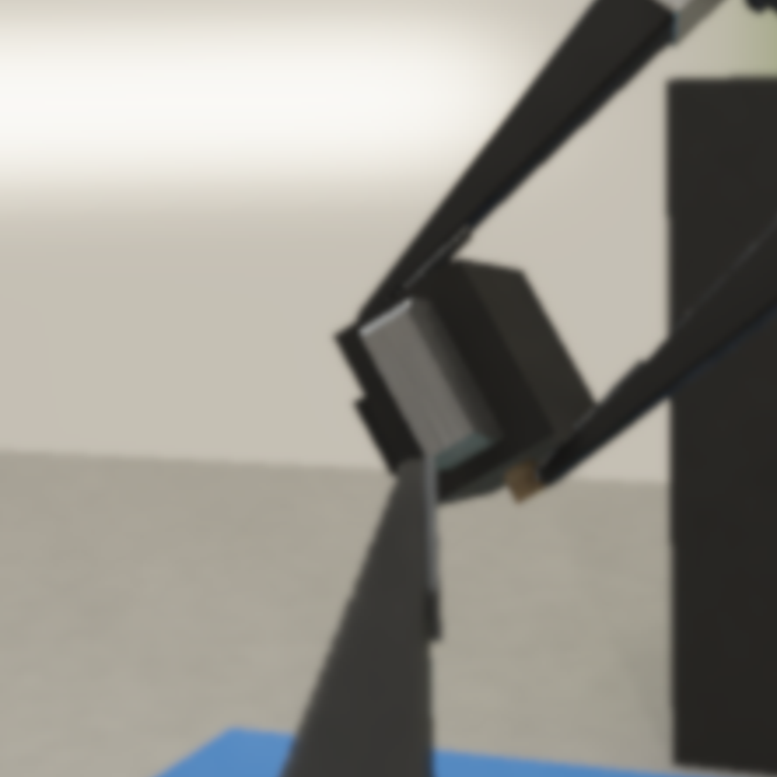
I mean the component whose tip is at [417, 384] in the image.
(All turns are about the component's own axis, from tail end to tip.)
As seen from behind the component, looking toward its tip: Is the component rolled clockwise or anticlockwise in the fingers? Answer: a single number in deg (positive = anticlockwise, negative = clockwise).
23

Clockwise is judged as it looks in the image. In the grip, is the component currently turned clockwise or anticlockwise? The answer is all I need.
Clockwise

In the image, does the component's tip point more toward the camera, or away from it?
Toward

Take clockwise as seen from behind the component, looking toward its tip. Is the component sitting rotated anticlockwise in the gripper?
Yes
